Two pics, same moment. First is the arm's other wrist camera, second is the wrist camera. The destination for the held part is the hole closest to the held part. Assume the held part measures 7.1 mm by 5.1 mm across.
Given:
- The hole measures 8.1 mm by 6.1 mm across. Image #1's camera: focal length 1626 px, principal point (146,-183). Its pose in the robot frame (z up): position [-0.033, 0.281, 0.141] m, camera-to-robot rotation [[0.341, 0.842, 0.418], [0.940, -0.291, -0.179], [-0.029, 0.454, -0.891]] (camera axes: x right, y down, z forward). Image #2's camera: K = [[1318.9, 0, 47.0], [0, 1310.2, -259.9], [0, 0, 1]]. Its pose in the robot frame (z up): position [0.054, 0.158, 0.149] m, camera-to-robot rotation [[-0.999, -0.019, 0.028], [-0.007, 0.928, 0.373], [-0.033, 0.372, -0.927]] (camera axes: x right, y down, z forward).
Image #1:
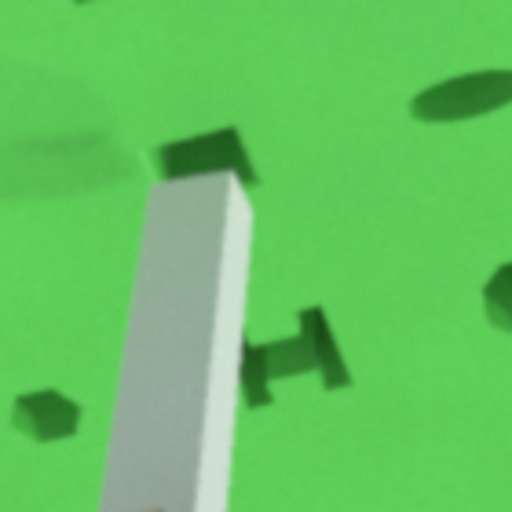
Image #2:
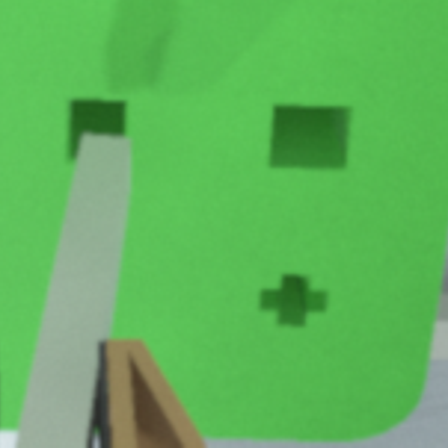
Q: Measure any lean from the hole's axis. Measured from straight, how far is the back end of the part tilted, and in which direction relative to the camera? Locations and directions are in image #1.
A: 9°, away from the camera
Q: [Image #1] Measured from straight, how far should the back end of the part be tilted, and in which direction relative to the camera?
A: 9°, toward the camera
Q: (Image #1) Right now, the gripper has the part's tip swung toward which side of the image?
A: Right
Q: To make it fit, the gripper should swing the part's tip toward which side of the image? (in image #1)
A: Left
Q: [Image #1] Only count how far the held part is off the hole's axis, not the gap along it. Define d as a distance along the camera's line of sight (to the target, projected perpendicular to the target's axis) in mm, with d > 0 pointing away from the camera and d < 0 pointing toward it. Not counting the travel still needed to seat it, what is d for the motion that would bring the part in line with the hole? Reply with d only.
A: 1.0
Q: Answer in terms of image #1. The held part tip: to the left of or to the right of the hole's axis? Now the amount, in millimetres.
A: 0.1 mm right
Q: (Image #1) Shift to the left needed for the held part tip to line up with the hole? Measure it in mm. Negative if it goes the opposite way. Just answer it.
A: +0.1
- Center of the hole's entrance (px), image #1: (200,167)
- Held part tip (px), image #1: (201,194)
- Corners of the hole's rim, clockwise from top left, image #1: (143,152), (234,128), (257,182), (168,206)
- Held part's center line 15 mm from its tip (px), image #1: (182,347)
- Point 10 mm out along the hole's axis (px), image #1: (200,248)
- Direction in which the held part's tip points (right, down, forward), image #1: [0.12, -0.58, 0.81]
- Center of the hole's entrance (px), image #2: (97,131)
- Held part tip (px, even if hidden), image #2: (106,163)
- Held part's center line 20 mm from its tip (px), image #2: (85,281)
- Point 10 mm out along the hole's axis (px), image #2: (98,194)
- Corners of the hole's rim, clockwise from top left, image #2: (70,100), (127,102), (124,162), (69,160)
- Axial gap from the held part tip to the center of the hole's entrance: 4.6 mm
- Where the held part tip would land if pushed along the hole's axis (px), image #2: (106,135)
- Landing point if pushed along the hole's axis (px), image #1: (201,158)
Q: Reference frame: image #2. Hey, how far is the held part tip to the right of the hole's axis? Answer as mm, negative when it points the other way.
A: +0.9
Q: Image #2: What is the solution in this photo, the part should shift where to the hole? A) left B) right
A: A
